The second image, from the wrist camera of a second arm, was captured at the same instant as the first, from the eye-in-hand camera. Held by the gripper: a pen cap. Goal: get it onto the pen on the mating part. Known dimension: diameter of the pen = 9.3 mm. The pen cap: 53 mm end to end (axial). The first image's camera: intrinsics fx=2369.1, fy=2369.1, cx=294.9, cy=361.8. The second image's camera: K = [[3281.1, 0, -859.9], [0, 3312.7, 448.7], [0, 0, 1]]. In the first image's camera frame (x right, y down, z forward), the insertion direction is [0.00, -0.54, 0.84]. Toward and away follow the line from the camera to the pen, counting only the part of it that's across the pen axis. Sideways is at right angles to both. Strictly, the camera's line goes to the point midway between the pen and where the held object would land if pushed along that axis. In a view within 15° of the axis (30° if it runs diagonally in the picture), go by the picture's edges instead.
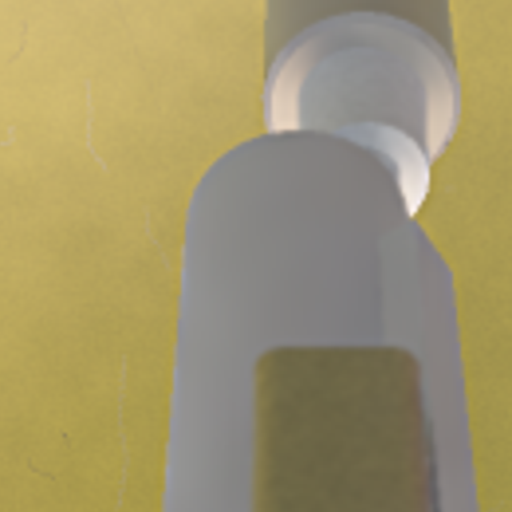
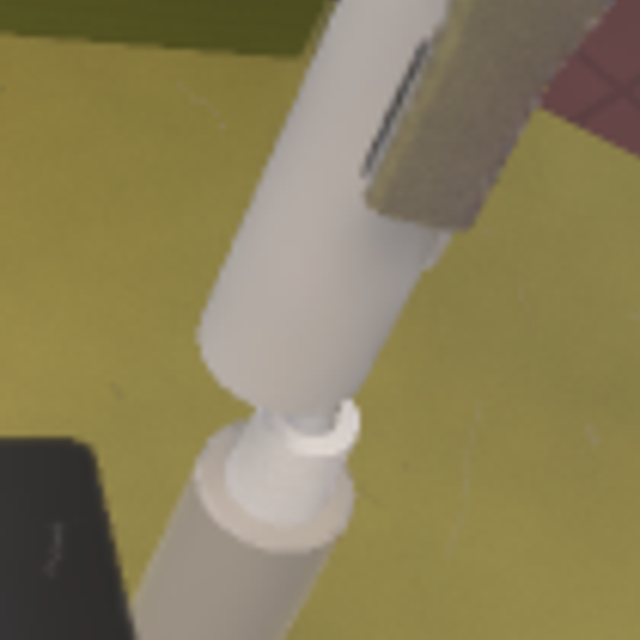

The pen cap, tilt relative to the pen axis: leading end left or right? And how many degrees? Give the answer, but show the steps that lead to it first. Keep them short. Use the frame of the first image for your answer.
Leading end at [298, 228]
10 mm back along its center line: [298, 308]
If it were straight, that would be at [298, 308]
The difference has a component of 0.0 px right
At about 16.54 px/mm, that's 0.0 / 16.54 = 0.0 mm
Its tail end leans asin(0.0 / 10) = 0° that way
So: 0°
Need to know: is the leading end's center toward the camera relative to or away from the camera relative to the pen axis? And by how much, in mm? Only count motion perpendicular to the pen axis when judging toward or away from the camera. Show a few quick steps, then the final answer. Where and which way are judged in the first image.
The first image: leading end at [298, 228], pen at [368, 231]
The second image: leading end at [282, 346], pen at [333, 369]
Let g be the gap along the axis, d the offset away from the first image's camera, and s the offset to the right in the first image
s ≈ -4.5 mm
In the first image it looks -0.5 mm out along the axis: 0.49 g + 0.87 d + 0.03 s = -0.5
In the second image it looks 0.0 mm out along the axis: 0.62 g - 0.76 d + 0.22 s = 0.0
Solving: g = 0.6 mm, d = -0.8 mm
So: Toward, 0.8 mm
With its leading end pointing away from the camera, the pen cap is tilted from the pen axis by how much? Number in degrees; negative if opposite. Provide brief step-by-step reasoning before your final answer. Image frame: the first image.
If it were straight, the pen cap would be seen about 29° from end-on
It's seen about 29° from end-on
Its tail end leans 29 - 29 = 0°
So: 0
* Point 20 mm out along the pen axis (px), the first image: [377, 402]
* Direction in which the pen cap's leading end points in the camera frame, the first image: [0.00, -0.54, 0.84]
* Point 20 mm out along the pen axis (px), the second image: [404, 229]
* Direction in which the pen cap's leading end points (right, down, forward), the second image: [0.02, 0.54, 0.84]
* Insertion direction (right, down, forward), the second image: [0.02, 0.54, 0.84]
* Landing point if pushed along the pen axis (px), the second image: [280, 351]
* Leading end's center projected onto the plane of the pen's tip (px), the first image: [298, 223]
